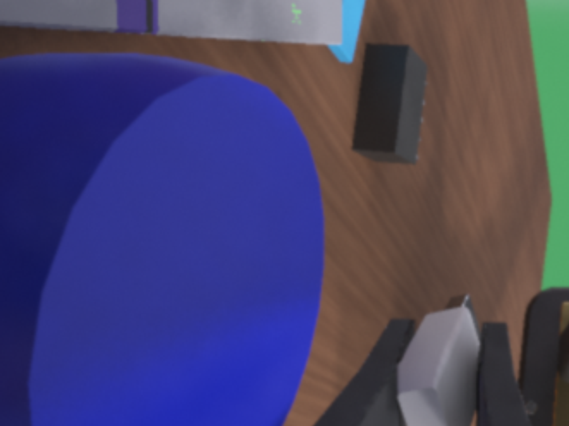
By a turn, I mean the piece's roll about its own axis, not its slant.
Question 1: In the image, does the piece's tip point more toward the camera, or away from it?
Away

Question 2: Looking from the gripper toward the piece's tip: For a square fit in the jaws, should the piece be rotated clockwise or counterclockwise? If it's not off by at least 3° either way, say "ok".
Clockwise

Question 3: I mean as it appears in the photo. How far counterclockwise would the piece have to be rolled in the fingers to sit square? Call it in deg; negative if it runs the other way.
-17
